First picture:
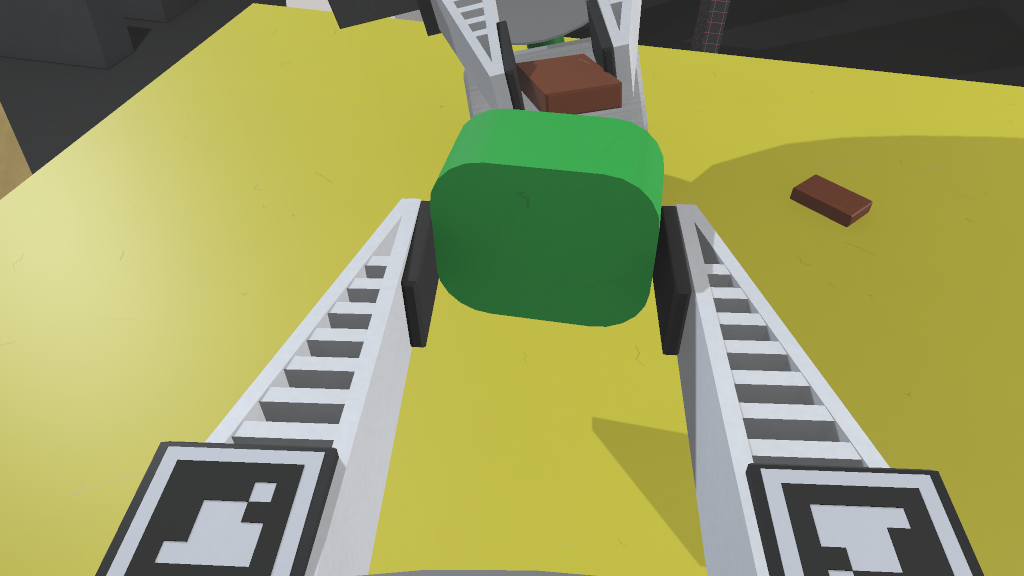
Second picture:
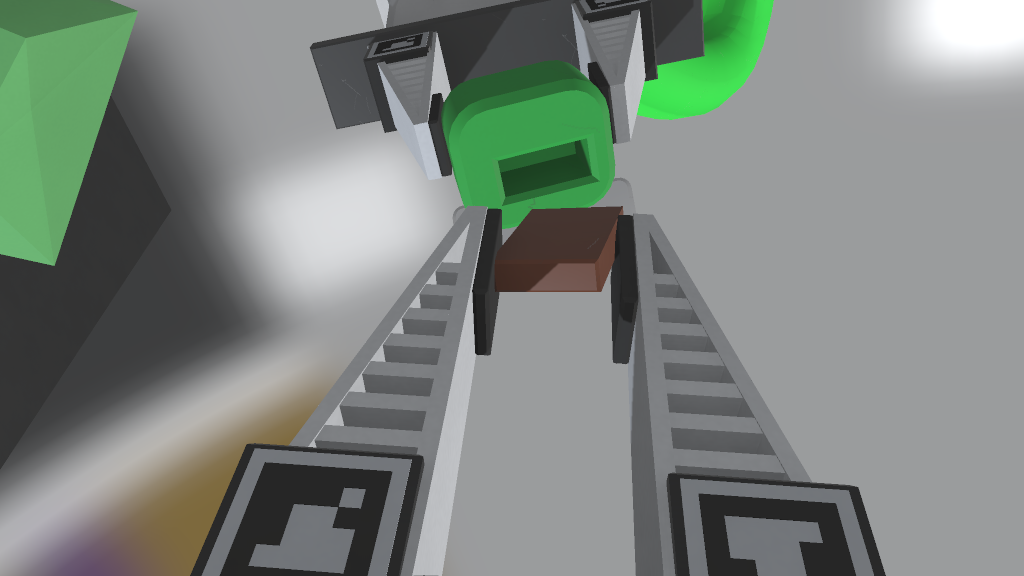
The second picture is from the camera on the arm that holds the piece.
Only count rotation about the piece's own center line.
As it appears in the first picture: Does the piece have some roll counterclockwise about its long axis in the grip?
No

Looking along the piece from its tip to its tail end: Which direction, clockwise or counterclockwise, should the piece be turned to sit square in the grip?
Counterclockwise

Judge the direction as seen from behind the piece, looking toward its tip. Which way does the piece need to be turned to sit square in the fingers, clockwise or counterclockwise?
Clockwise

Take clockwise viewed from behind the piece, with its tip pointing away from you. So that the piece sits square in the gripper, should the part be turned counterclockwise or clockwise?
Clockwise
